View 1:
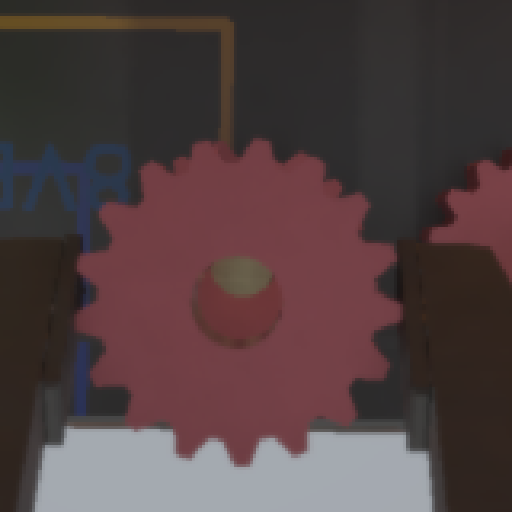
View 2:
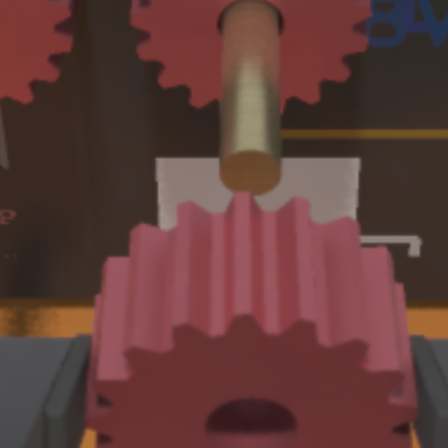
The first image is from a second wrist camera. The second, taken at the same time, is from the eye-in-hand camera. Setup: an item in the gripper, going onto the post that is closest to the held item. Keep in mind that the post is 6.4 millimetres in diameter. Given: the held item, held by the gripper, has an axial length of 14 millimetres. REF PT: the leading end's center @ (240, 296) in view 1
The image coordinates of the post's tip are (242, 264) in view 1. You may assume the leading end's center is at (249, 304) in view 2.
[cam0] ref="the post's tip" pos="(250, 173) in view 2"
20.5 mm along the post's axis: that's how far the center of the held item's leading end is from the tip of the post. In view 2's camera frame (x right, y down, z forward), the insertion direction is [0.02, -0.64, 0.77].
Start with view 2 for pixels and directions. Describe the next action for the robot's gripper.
Shift the item 2.5 mm away from the camera. Then slide it straight on.
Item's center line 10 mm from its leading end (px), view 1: (237, 300)
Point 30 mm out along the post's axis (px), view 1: (238, 272)
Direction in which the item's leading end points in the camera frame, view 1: [0.06, 0.02, 1.00]
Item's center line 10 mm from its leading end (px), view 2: (250, 390)
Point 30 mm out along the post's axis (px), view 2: (250, 404)
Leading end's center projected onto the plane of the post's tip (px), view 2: (249, 155)
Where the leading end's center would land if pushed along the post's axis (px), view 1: (242, 289)
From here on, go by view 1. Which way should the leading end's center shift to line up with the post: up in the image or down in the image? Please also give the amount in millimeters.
Up, 2.5 mm
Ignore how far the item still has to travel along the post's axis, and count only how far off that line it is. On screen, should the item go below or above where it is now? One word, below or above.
above
